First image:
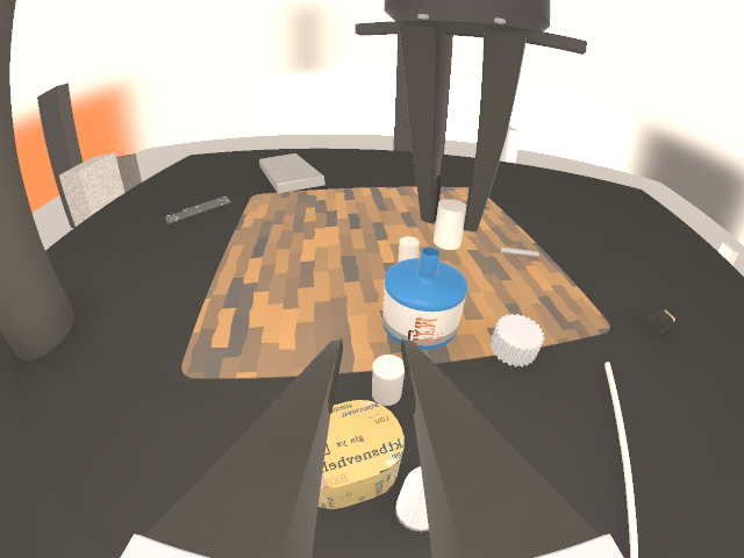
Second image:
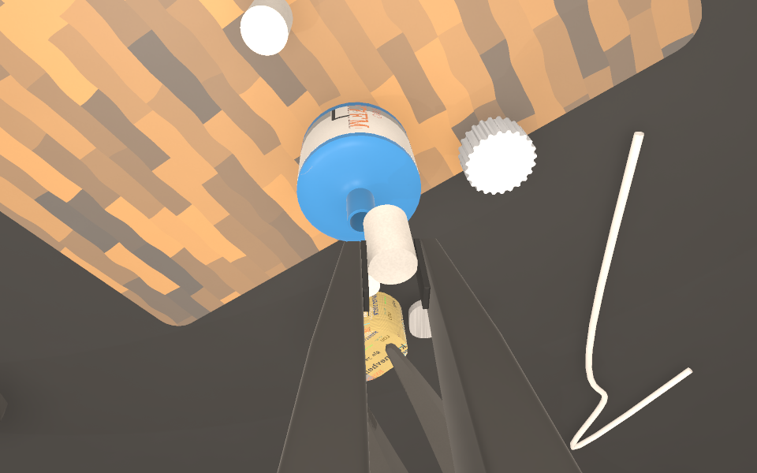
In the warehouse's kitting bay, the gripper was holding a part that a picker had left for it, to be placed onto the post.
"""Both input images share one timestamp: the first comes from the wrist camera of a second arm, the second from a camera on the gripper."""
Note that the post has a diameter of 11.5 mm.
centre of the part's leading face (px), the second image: (385, 222)
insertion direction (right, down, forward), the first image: [-0.02, 0.81, 0.58]
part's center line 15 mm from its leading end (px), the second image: (390, 248)
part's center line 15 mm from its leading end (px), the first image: (450, 220)
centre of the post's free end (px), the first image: (430, 251)
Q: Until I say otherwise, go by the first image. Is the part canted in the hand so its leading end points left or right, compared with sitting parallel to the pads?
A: left
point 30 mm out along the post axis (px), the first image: (436, 205)
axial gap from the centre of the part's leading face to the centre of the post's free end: 6.5 mm
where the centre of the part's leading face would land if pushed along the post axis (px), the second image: (383, 212)
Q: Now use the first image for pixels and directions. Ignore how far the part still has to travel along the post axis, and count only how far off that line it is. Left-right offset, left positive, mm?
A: -9.0 mm
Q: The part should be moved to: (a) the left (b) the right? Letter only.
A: a
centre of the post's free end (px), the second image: (362, 222)
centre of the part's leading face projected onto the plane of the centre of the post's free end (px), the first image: (445, 252)
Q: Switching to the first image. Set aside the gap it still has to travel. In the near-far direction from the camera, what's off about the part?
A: It's too far from the camera.
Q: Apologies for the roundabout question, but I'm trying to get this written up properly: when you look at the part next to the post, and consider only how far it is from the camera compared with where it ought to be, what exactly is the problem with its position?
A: It's too far from the camera
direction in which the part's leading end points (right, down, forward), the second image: [-0.11, -0.64, 0.76]
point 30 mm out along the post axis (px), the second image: (366, 274)
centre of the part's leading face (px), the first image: (447, 242)
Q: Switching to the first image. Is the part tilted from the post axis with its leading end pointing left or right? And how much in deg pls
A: 1° left
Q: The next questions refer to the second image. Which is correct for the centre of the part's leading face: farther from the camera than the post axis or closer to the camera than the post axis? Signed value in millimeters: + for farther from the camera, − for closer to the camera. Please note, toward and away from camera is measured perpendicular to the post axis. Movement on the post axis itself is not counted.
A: -3.3
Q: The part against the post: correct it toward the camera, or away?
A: away
